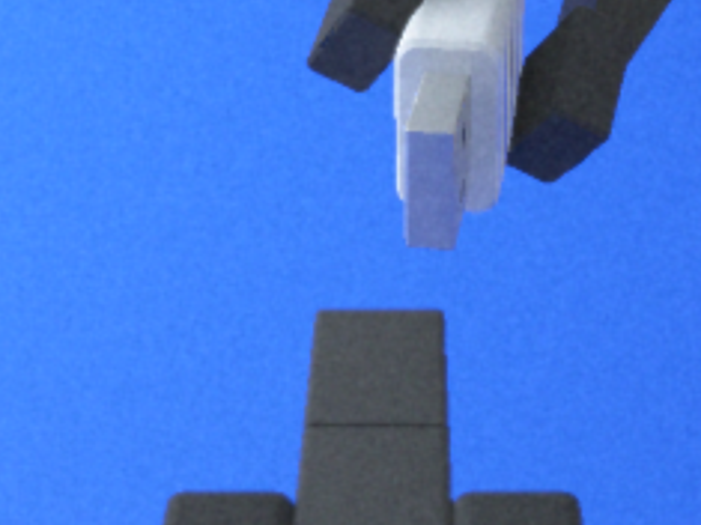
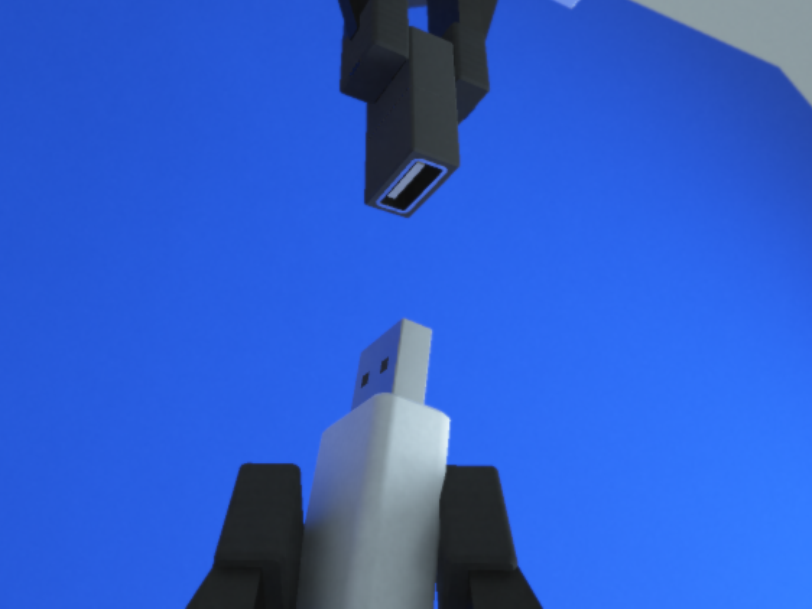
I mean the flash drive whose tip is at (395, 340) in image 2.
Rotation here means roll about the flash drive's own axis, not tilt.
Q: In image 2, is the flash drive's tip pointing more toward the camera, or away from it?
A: Away
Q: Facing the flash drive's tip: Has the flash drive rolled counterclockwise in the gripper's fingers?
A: Yes
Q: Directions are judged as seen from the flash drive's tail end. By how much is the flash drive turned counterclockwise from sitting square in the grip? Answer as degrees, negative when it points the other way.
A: -29
